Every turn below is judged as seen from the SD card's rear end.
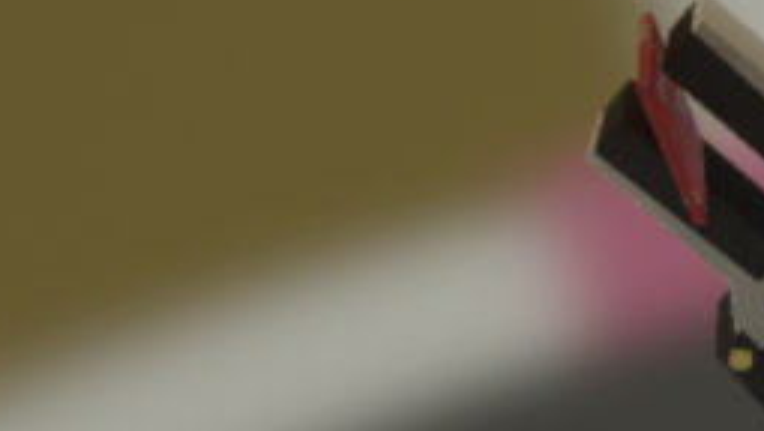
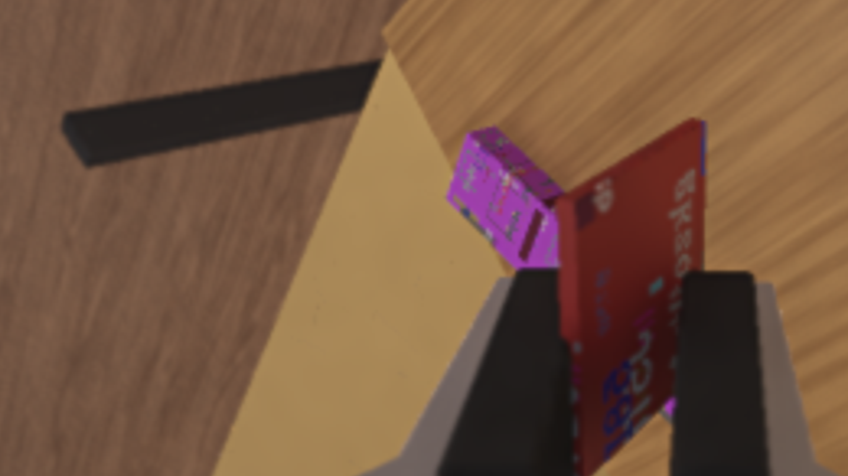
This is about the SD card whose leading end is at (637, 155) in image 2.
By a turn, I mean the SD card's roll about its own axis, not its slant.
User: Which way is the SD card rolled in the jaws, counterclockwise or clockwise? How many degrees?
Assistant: 29.7° counterclockwise
